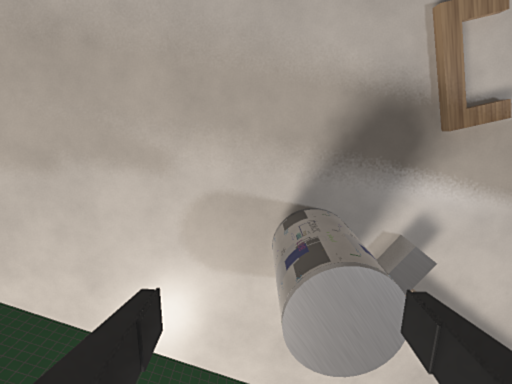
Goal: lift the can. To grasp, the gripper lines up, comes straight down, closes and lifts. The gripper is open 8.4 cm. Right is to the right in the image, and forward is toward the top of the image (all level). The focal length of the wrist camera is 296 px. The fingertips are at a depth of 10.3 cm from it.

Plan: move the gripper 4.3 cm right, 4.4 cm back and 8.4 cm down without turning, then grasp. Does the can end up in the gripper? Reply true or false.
true

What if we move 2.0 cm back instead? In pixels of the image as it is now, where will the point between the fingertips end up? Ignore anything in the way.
(281, 358)

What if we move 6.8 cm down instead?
(272, 235)
